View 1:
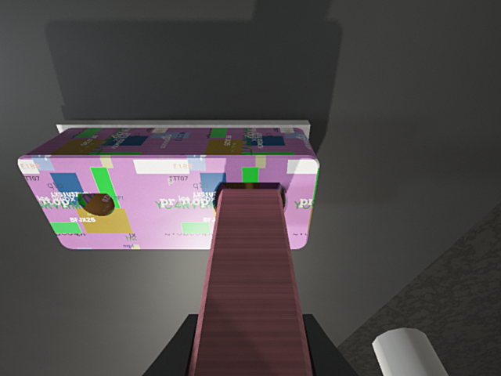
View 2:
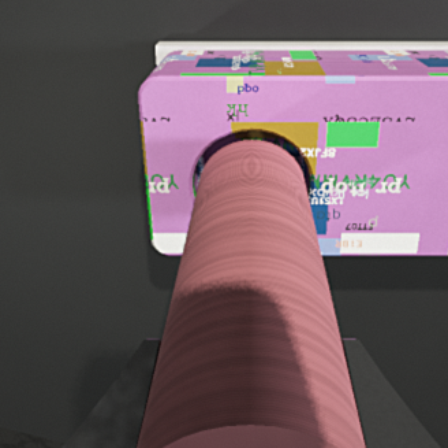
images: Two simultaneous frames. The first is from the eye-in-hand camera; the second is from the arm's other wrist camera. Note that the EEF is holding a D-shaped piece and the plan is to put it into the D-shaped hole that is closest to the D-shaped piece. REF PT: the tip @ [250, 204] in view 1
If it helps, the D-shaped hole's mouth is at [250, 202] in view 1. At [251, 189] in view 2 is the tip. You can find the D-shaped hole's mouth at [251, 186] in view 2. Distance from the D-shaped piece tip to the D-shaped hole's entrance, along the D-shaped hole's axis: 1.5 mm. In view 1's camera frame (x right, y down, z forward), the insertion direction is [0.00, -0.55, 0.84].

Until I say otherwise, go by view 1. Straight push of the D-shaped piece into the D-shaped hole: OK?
Yes. It's lined up and straight, so guide it straight in.
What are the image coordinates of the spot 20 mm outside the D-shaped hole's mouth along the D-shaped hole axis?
[250, 228]
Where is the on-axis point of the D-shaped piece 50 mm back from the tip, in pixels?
[250, 290]
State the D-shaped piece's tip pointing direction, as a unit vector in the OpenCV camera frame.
[0.00, -0.55, 0.83]
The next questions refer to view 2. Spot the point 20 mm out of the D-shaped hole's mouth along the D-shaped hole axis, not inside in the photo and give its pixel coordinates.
[251, 223]
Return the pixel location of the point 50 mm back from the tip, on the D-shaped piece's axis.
[251, 309]
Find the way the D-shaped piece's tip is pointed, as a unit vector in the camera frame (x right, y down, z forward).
[0.00, -0.34, 0.94]
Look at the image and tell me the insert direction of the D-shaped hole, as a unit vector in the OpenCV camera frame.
[0.00, -0.35, 0.94]
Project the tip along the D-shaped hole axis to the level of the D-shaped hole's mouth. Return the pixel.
[251, 186]
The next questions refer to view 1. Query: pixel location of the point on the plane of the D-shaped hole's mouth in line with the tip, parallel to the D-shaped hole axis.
[250, 202]
